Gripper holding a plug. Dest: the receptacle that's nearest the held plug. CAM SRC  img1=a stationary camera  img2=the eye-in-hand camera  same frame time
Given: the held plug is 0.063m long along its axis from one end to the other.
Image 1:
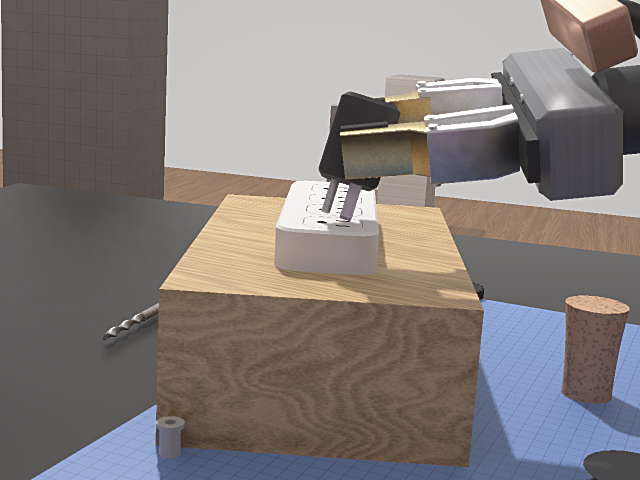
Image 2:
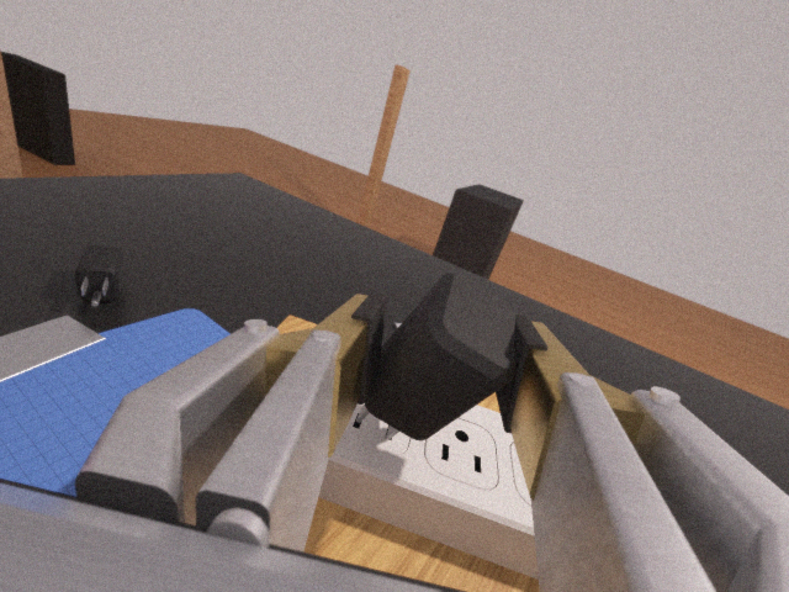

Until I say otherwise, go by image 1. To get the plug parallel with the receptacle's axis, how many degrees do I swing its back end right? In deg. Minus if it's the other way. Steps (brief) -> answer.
Tip at (335, 215)
50 mm back along its center line: (364, 126)
If it were straight, that would be at (341, 121)
The difference has a component of 22.8 px right
At about 1.91 px/mm, that's 22.8 / 1.91 = 11.9 mm
Its back end leans asin(11.9 / 50) = 14° that way, so its tip points left
=> -14

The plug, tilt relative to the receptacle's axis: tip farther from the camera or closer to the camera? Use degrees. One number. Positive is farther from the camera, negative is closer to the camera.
-16
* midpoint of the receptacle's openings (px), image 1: (332, 222)
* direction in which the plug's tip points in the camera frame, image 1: [-0.30, 0.95, -0.06]
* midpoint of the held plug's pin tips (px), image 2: (378, 412)
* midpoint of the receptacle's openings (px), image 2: (377, 416)
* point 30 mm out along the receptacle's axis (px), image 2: (398, 357)
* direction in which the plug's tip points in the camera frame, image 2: [-0.47, 0.61, 0.63]
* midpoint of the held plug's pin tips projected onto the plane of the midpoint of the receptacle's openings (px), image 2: (376, 419)
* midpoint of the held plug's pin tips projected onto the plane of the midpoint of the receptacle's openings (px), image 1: (335, 223)

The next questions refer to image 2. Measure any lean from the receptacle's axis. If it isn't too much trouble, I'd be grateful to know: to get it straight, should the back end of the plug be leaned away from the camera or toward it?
Away

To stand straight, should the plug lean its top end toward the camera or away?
away
